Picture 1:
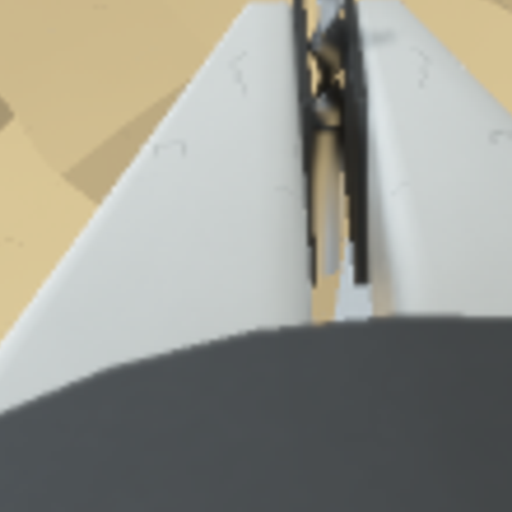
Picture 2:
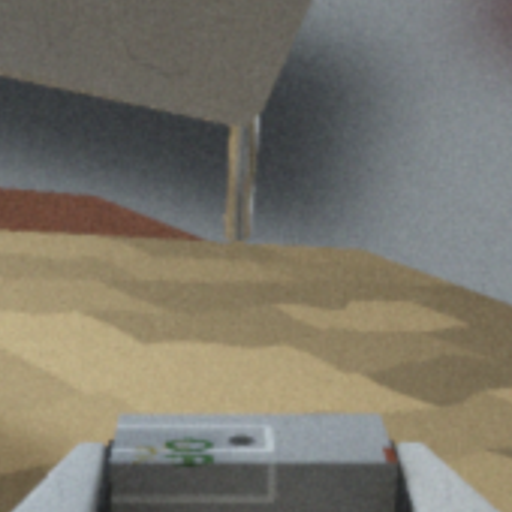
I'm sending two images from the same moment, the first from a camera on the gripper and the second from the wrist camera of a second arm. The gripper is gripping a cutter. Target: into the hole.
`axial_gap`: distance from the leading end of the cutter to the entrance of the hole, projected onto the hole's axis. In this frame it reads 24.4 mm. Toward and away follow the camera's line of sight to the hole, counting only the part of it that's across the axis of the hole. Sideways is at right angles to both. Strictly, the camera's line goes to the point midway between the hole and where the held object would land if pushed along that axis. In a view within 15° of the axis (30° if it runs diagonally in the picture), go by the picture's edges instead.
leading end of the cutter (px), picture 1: (323, 264)
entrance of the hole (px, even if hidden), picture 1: (410, 383)
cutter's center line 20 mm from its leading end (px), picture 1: (325, 132)
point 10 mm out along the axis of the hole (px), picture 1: (387, 334)
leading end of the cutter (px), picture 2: (237, 237)
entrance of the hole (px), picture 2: (241, 440)
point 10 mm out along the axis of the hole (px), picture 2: (242, 362)
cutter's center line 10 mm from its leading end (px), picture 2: (242, 155)
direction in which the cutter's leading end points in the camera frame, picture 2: [-0.04, 0.75, 0.66]
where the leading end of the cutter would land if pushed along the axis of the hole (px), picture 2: (235, 433)
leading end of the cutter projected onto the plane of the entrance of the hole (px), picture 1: (386, 390)

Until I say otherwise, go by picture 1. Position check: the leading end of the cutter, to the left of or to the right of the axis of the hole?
left

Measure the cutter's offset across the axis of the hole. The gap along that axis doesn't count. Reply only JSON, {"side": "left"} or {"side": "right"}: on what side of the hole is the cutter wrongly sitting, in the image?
{"side": "left"}

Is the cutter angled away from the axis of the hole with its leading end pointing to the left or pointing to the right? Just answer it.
left

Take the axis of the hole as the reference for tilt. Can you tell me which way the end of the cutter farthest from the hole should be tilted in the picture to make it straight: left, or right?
Left

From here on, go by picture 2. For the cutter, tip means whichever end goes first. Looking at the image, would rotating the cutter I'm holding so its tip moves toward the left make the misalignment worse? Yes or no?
Yes

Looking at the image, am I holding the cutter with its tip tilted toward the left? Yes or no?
Yes
